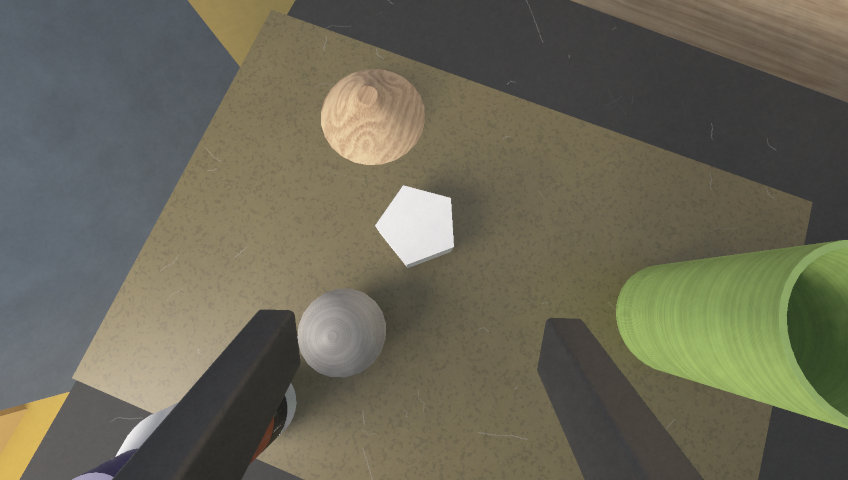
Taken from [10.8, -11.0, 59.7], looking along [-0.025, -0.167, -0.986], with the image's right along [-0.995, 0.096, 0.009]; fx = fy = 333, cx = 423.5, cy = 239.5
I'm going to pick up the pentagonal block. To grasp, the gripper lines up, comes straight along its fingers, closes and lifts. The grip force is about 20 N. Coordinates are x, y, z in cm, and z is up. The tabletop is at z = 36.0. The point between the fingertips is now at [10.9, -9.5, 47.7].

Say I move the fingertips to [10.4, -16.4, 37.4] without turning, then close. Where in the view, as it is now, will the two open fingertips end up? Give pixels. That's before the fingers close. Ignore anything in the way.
[358, 215] and [479, 219]

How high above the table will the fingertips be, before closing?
1.4 cm

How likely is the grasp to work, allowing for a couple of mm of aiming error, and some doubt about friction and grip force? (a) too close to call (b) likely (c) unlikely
b

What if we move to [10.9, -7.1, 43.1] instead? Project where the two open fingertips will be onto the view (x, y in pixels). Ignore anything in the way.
[337, 378] and [512, 383]

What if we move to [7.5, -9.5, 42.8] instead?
[405, 317] and [573, 322]

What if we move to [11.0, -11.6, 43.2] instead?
[329, 282] and [499, 287]

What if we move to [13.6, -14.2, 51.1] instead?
[147, 179] and [457, 189]
